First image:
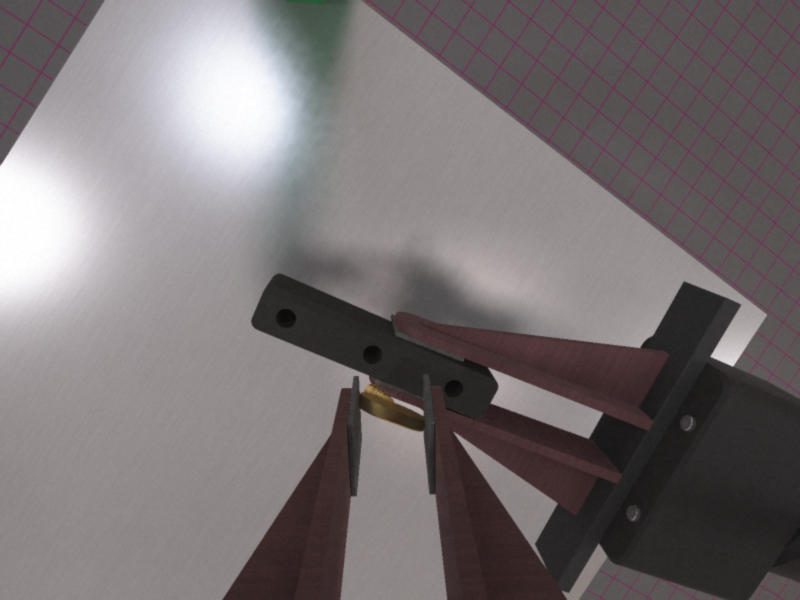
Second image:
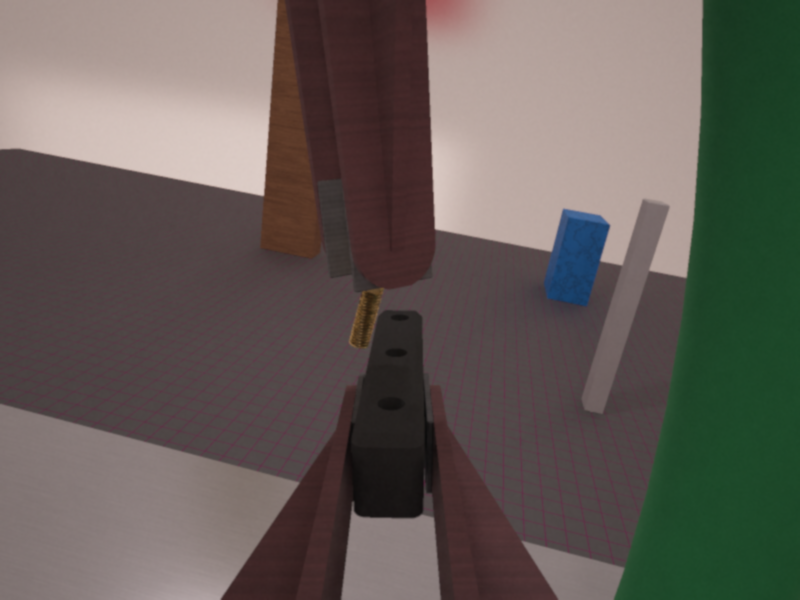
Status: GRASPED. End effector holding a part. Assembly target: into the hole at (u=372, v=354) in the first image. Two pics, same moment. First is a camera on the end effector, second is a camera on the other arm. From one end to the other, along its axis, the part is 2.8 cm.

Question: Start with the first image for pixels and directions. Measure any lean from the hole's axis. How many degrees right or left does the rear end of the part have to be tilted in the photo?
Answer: 12° left.
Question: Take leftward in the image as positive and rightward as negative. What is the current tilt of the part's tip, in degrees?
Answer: 12°
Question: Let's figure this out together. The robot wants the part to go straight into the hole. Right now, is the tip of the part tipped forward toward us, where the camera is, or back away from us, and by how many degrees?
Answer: Back away from us, 10 degrees.
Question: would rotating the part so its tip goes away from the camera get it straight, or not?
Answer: no
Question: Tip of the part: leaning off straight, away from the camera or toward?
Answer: Away
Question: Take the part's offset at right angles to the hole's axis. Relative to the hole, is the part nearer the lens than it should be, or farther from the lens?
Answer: Farther
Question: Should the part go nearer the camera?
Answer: Yes
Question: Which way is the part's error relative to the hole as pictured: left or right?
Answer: Left
